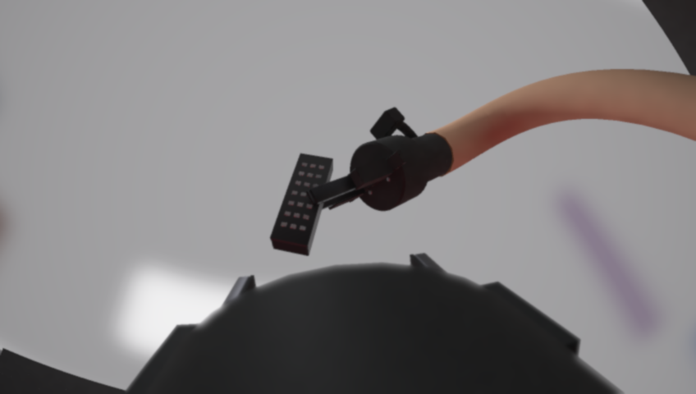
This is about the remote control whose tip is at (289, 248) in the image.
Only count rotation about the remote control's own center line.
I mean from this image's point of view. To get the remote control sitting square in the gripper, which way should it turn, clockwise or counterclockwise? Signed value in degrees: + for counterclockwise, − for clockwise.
-31

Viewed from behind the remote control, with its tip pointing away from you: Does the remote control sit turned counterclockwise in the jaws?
no

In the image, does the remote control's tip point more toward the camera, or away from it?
toward
